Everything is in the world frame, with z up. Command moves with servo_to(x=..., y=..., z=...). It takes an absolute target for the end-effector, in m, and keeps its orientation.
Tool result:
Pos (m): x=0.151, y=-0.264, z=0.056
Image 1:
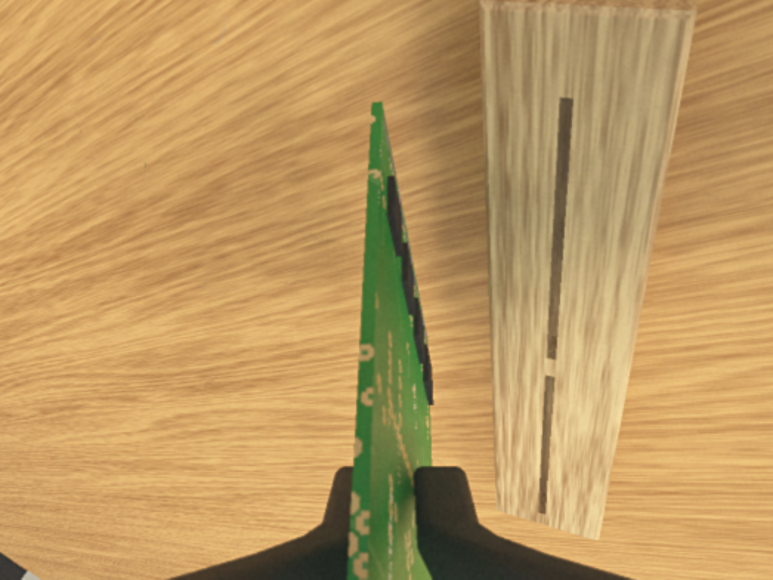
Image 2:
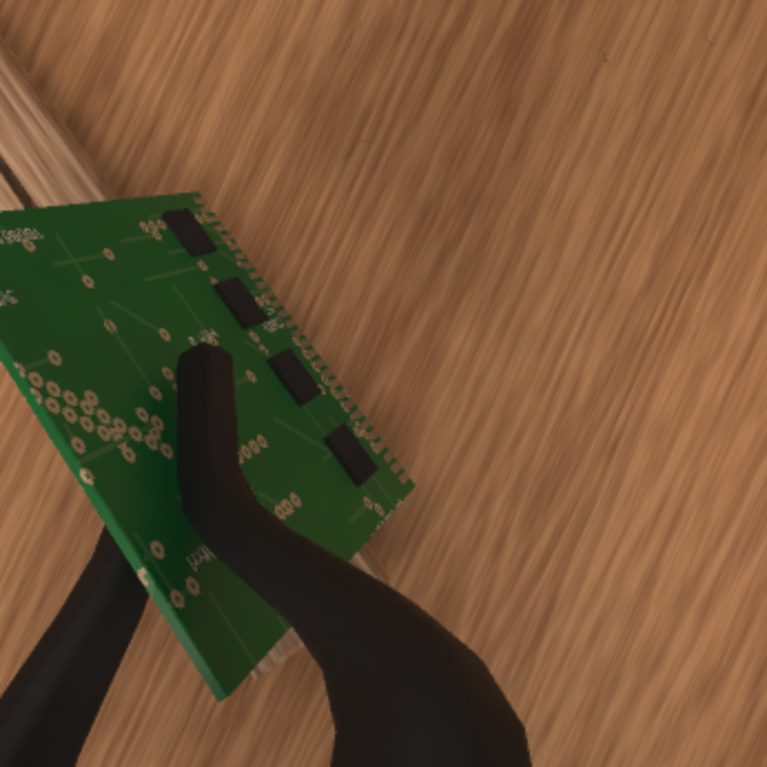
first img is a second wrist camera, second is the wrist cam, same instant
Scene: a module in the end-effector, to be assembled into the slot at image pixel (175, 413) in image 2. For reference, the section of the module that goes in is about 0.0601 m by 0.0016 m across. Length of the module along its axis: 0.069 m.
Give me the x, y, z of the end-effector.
x=0.151, y=-0.264, z=0.056
